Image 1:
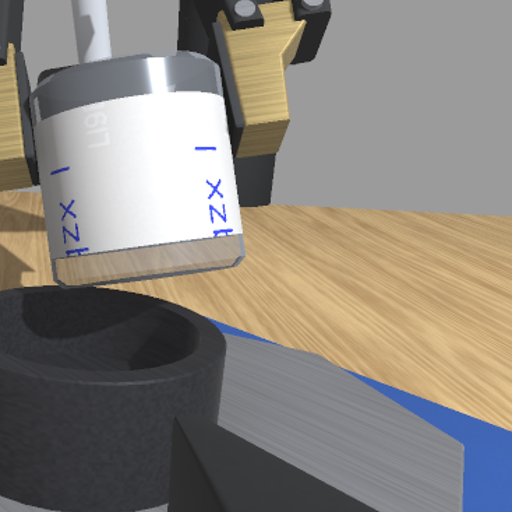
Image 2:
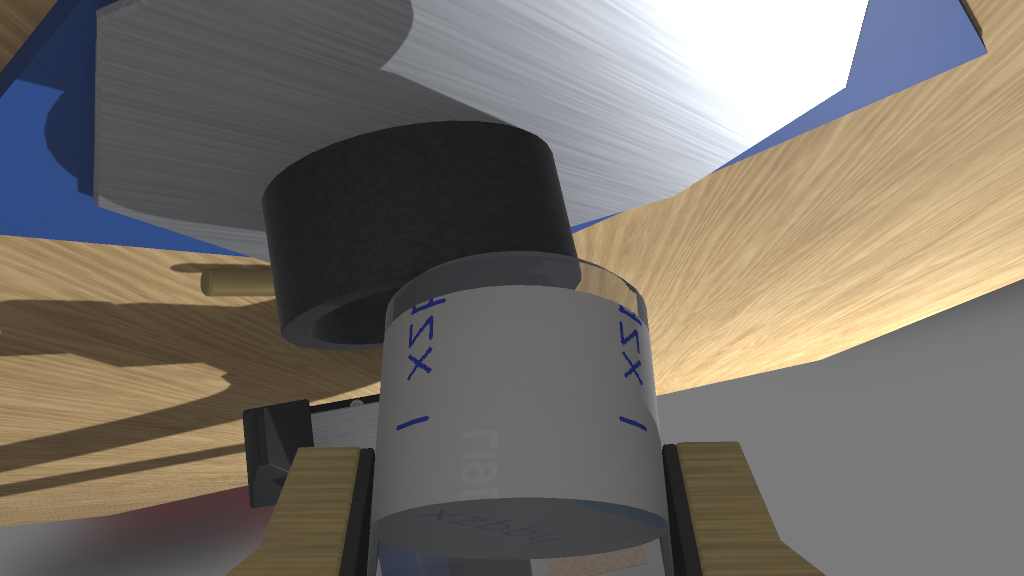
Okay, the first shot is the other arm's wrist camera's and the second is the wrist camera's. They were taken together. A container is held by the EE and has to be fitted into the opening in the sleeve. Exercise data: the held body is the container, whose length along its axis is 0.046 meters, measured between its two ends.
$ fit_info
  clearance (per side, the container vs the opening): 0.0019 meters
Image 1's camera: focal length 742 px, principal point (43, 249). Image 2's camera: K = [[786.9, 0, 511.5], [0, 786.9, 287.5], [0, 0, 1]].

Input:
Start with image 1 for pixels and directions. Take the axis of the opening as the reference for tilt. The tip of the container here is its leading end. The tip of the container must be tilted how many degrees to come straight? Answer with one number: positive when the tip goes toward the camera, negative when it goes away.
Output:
-14°
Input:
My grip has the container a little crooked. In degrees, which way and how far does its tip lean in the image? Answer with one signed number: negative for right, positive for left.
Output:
-12°
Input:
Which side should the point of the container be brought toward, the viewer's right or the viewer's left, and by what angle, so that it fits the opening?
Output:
The viewer's left, 12°
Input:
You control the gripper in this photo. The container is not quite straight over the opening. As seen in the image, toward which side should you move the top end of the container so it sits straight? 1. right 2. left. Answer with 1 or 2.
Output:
1
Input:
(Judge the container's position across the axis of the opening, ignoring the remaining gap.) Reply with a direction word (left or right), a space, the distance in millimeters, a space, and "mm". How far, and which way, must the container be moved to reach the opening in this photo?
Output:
left 13 mm
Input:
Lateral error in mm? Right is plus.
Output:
13 mm
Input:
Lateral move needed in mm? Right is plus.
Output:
-13 mm
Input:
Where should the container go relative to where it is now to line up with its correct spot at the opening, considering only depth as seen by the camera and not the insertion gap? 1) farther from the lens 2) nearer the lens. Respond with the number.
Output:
2
